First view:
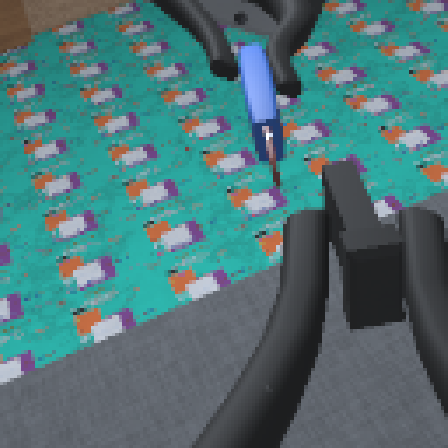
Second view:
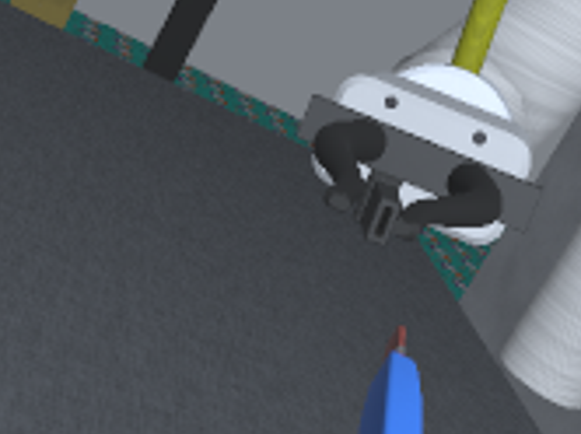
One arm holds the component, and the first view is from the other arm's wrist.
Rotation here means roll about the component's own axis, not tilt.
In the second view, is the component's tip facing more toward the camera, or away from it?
Away
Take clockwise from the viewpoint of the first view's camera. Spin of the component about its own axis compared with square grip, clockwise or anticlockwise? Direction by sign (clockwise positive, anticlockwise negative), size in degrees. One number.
-30
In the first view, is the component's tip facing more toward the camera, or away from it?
Toward
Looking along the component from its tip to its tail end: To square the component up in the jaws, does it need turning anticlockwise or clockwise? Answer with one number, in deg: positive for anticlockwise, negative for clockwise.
-30
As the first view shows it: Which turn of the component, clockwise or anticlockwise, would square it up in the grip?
Clockwise
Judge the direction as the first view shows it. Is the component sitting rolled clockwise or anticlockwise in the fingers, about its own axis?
Anticlockwise
